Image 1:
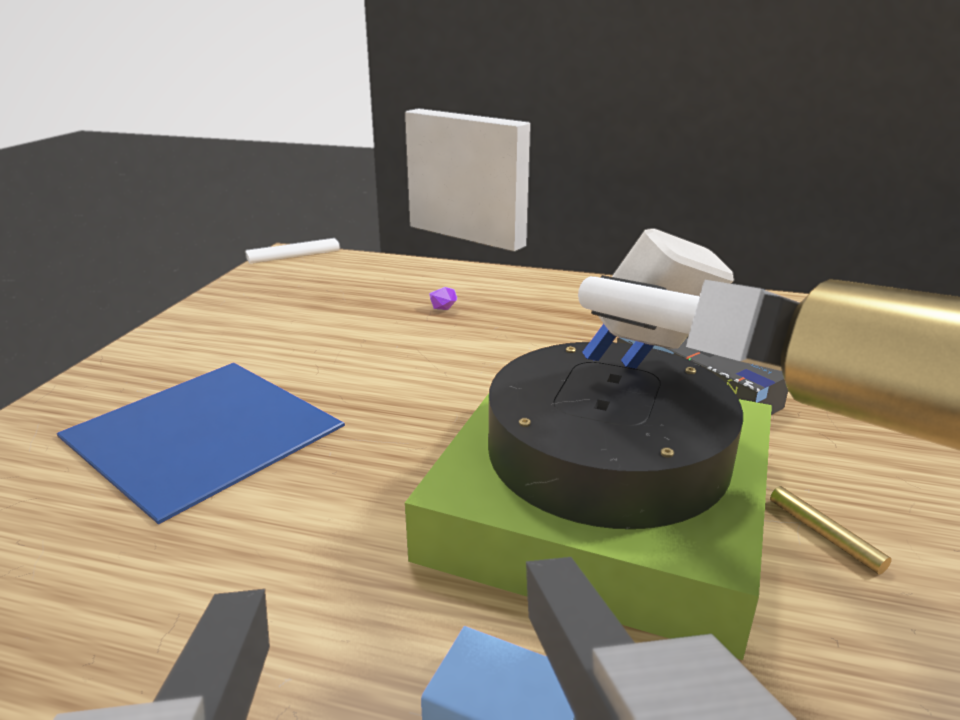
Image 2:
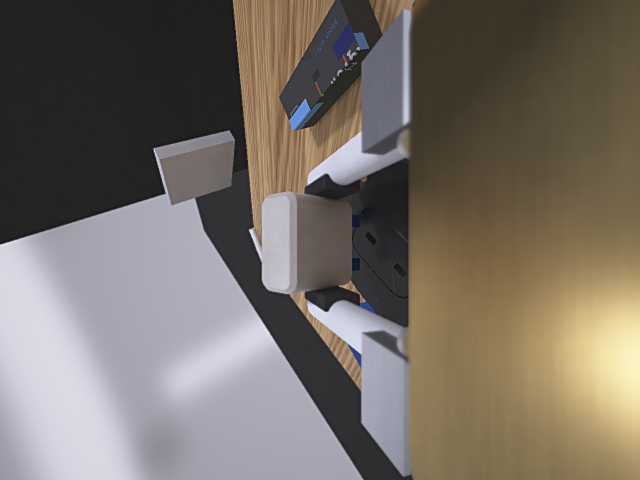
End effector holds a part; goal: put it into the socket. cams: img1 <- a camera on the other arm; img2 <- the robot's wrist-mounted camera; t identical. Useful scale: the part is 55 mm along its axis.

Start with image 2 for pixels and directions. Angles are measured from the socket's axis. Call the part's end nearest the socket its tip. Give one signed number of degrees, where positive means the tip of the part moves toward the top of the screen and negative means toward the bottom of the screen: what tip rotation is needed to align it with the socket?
15
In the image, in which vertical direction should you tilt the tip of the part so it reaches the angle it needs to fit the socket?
Up
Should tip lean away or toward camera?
toward
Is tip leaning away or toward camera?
away
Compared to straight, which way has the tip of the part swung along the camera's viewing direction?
Away from the camera
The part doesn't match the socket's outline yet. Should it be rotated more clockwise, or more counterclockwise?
It should be rotated more counterclockwise.
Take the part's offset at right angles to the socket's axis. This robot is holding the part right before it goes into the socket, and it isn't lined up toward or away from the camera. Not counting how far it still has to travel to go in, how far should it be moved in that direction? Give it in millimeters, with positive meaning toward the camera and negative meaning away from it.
+7.7 mm
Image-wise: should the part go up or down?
Down
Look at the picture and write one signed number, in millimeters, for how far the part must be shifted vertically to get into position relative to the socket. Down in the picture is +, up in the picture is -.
+11.7 mm
